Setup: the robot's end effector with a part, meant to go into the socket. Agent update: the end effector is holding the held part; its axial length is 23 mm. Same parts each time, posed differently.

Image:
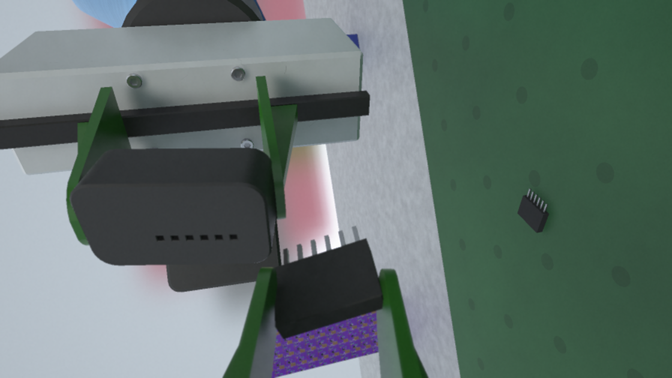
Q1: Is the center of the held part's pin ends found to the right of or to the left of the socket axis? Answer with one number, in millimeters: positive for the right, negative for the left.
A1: 28.8

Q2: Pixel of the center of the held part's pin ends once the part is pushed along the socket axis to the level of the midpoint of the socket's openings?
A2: [319, 236]

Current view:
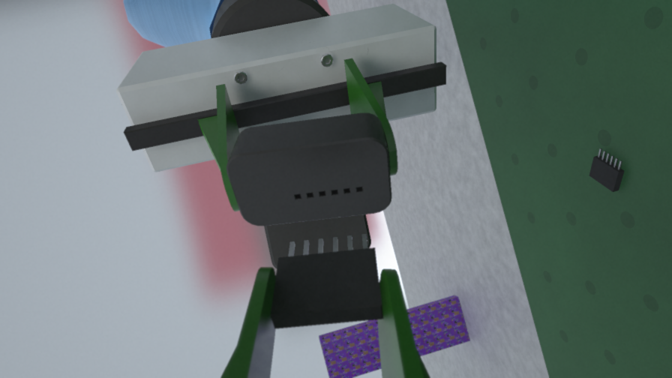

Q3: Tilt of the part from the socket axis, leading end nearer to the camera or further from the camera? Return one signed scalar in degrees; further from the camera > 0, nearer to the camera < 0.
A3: 0

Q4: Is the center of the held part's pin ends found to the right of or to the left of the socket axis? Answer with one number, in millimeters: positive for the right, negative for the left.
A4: 0.0

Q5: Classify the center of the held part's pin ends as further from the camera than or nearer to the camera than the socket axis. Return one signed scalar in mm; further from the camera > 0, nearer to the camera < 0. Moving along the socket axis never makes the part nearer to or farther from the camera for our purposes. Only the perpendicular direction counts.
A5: -0.1

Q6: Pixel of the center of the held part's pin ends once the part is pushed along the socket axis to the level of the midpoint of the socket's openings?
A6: [328, 193]

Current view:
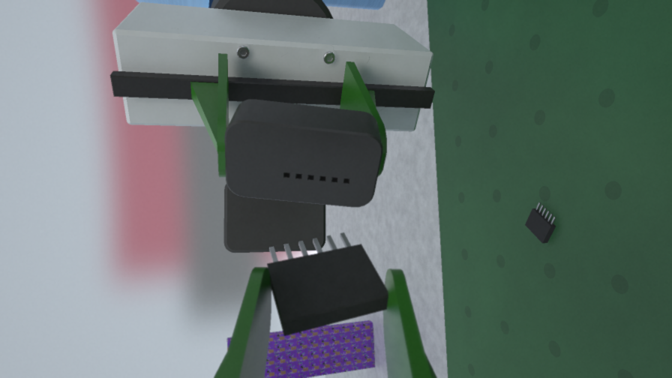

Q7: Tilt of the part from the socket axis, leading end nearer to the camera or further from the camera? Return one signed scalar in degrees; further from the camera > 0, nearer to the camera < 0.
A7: 0

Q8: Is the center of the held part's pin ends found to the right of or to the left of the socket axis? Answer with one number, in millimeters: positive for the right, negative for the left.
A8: -1.4

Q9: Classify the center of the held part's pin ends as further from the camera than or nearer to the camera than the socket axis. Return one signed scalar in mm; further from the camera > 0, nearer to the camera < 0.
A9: 1.8

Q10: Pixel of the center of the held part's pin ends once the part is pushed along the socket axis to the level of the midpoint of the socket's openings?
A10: [312, 183]

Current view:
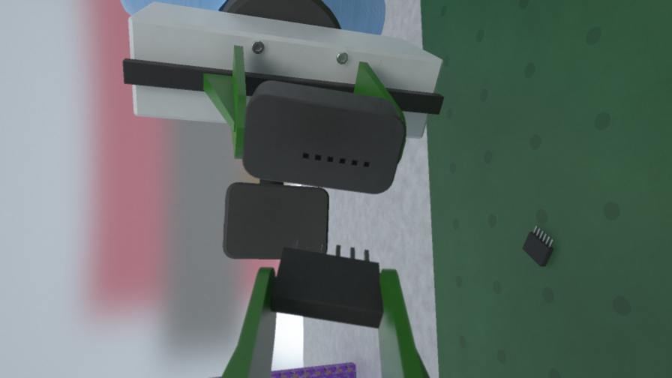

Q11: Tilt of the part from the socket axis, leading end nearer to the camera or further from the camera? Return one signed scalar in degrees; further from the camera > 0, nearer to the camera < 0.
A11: 1

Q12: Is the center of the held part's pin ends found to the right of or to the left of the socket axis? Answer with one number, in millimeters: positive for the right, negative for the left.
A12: -2.4

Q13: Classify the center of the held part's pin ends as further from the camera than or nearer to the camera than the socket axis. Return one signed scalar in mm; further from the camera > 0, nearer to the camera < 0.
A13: 11.6

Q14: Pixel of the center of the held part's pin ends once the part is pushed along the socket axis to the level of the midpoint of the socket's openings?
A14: [330, 197]

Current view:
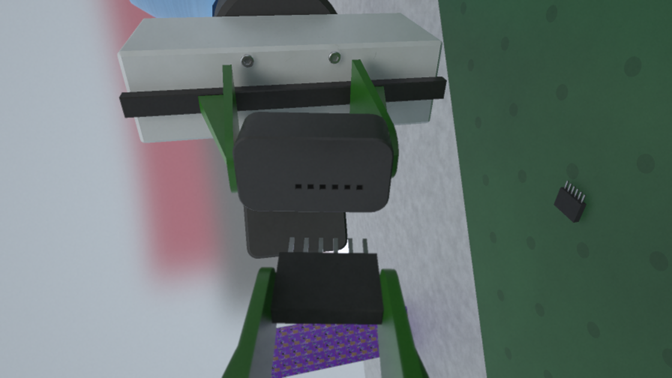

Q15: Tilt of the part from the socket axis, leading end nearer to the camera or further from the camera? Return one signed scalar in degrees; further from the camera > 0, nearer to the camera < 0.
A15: 0

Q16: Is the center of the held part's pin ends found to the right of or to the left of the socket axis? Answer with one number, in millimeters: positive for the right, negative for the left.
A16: 0.0

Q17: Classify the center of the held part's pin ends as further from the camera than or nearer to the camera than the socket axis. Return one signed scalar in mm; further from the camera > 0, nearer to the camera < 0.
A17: 0.0

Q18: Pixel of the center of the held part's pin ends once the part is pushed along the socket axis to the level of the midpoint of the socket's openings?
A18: [329, 187]

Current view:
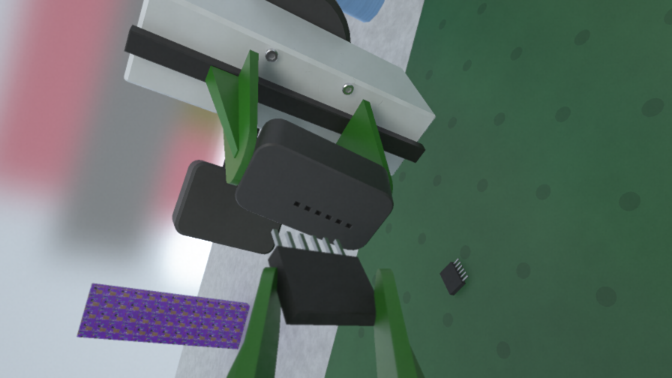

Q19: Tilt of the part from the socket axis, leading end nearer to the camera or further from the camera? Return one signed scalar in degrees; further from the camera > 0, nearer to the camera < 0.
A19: -7

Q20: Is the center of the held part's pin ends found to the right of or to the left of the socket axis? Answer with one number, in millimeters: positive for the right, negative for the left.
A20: -4.1

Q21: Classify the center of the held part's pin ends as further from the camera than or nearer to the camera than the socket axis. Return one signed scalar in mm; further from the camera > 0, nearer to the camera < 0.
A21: -12.2

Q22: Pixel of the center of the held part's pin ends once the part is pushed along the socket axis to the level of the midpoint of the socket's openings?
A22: [311, 181]

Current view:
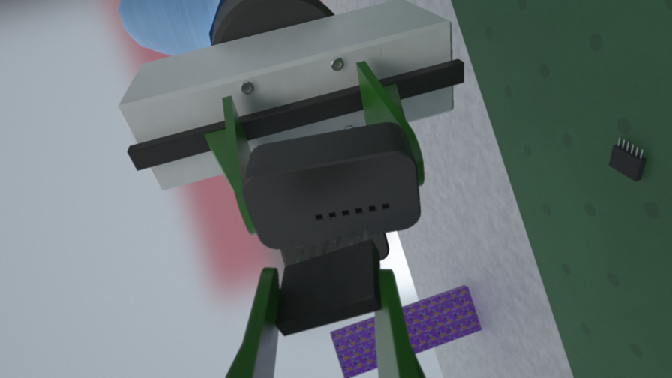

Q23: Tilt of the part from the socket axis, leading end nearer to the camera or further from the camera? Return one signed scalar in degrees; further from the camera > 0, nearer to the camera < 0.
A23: 1

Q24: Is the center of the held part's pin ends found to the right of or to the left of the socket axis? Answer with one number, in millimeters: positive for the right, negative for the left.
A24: -5.4

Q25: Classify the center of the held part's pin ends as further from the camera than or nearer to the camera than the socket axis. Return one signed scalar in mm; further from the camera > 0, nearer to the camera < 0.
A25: 0.7

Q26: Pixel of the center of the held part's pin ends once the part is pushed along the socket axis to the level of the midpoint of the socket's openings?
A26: [331, 215]

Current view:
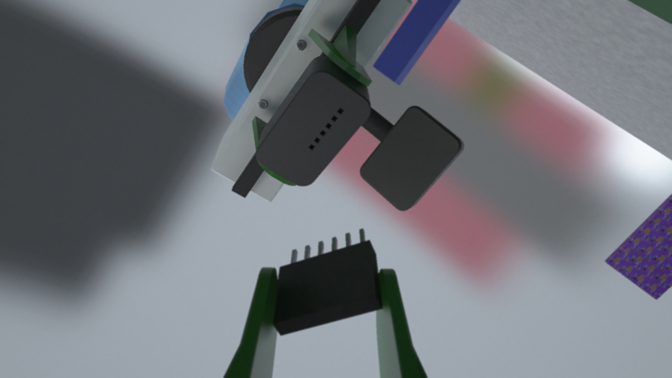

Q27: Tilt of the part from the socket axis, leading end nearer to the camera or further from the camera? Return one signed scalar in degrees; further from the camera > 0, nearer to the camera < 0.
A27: 2

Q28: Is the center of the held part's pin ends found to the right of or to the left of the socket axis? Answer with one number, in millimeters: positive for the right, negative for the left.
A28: 1.4

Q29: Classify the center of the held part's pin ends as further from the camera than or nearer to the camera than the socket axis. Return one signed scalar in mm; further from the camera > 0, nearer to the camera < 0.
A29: 1.1

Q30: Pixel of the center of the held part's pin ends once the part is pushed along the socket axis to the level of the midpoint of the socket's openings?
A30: [329, 132]
